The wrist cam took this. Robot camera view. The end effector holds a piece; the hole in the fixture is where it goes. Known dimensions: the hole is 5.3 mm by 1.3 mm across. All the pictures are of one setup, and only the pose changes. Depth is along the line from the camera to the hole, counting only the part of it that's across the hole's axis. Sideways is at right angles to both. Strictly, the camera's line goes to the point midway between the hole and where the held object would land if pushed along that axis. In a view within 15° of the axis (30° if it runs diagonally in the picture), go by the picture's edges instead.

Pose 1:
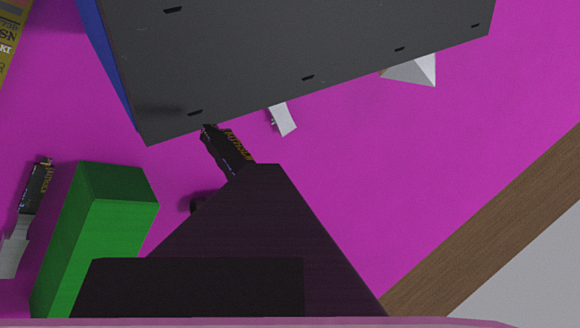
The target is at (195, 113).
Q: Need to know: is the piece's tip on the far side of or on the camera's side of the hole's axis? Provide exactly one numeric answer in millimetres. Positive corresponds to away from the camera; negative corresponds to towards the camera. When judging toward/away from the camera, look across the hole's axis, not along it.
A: +0.6
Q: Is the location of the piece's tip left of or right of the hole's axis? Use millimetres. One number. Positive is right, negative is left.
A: +0.9
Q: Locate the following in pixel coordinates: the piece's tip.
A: (208, 125)
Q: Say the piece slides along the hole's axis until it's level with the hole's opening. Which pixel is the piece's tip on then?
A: (198, 112)
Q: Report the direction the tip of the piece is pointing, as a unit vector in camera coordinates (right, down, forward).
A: [-0.50, -0.58, 0.64]

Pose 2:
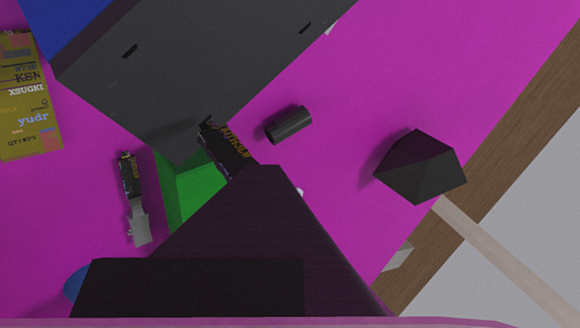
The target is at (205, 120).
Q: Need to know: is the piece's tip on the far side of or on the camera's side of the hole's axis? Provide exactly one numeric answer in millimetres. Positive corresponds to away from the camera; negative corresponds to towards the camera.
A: -2.5
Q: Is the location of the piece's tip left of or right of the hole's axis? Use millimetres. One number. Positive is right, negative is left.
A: -0.7
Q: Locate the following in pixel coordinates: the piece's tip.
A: (205, 123)
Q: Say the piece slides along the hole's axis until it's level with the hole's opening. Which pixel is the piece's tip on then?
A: (199, 116)
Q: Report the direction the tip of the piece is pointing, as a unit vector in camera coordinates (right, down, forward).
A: [-0.53, -0.59, 0.61]

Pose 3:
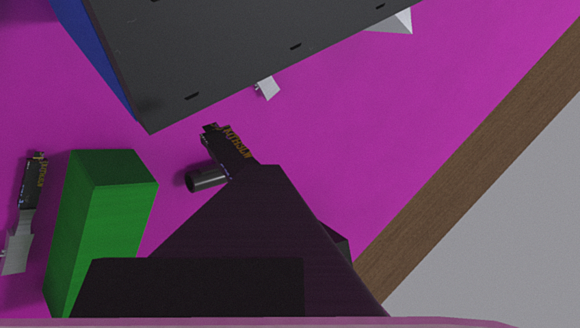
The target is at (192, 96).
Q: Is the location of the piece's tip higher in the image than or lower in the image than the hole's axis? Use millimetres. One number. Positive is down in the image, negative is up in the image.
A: +2.9
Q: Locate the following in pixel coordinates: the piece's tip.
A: (208, 125)
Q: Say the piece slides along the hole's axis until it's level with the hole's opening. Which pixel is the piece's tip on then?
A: (188, 105)
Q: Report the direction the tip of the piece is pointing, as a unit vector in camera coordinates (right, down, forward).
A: [-0.50, -0.58, 0.64]

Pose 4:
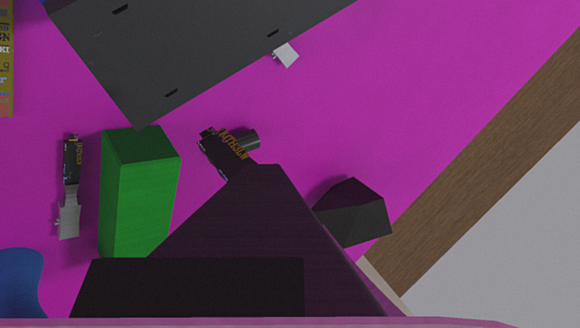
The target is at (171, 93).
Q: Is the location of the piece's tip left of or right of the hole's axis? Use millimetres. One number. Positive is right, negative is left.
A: +1.7
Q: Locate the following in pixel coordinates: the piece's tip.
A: (205, 130)
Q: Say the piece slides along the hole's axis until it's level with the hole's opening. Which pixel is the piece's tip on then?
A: (176, 90)
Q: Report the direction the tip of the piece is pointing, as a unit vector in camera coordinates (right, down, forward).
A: [-0.53, -0.54, 0.65]

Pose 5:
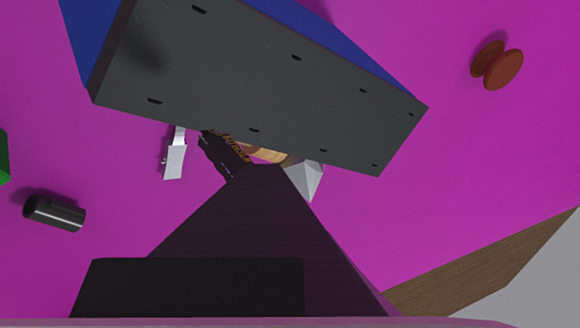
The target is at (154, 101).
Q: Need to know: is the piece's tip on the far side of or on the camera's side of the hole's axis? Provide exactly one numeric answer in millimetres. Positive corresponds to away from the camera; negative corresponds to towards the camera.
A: +5.4
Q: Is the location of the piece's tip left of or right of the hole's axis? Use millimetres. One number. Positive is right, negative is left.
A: +8.3
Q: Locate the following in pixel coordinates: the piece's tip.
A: (206, 130)
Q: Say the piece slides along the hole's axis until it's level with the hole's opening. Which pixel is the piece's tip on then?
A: (184, 100)
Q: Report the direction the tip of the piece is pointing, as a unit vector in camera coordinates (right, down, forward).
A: [-0.53, -0.54, 0.66]

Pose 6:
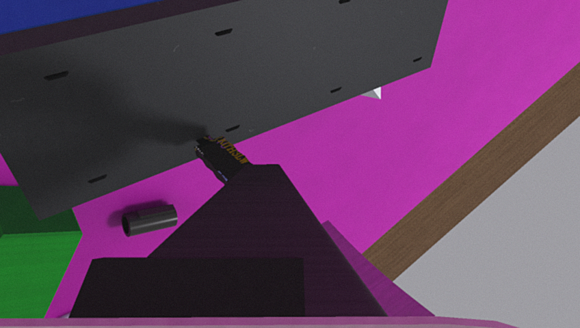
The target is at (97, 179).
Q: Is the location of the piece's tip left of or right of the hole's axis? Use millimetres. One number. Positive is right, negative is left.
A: +30.7
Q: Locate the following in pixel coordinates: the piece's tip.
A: (202, 138)
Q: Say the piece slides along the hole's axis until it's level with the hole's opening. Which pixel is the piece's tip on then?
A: (202, 138)
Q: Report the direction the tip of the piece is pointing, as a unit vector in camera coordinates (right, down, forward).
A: [-0.57, -0.47, 0.68]

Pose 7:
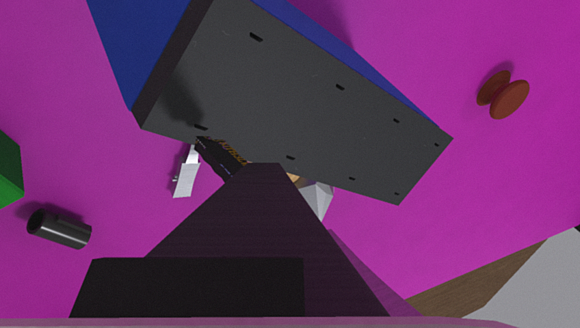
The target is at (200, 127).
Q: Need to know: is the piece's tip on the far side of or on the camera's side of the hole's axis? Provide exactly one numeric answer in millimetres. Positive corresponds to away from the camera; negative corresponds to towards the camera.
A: +0.4
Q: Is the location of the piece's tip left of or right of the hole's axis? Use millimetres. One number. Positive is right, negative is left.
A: -1.3
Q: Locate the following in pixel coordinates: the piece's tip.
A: (202, 137)
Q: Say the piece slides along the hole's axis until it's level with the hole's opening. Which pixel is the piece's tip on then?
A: (197, 130)
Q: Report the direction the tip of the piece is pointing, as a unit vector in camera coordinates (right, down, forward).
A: [-0.57, -0.49, 0.66]

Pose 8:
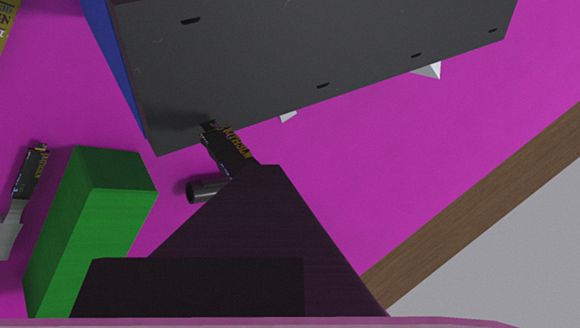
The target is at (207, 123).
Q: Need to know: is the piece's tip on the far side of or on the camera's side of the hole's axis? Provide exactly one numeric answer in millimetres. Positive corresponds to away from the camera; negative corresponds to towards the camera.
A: 0.0
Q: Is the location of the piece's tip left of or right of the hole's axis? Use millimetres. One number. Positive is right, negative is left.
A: 0.0
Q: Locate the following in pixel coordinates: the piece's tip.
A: (208, 125)
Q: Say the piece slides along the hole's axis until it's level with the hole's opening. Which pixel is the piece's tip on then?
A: (207, 123)
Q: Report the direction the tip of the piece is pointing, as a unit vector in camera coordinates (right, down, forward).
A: [-0.50, -0.58, 0.64]
